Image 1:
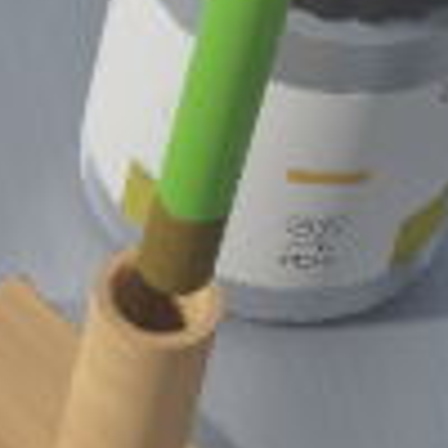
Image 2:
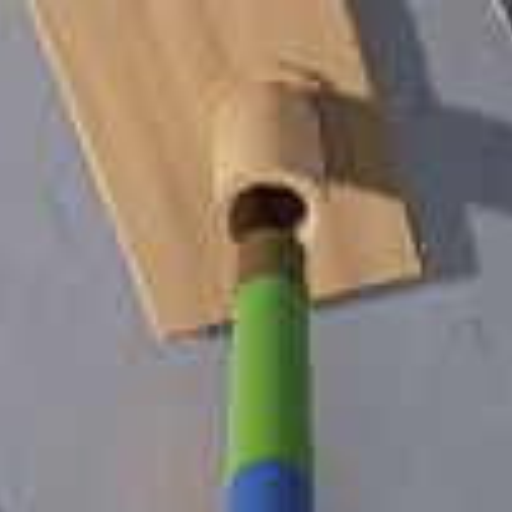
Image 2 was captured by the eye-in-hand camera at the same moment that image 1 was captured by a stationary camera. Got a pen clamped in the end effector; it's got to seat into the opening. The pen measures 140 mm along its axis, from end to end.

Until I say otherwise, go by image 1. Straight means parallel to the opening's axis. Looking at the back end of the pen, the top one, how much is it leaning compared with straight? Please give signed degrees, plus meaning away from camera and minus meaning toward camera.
-3°
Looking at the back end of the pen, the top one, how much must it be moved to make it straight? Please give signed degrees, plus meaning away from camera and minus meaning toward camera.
+3°
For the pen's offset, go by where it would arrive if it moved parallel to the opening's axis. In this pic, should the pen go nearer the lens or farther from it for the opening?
Farther
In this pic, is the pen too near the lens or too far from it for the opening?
Too near
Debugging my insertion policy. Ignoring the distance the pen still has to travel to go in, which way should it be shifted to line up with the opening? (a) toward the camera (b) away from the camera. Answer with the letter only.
b
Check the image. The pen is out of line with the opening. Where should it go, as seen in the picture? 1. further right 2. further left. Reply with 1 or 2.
2
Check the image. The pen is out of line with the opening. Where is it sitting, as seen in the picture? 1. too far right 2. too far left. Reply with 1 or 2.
1
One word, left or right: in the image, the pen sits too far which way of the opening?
right
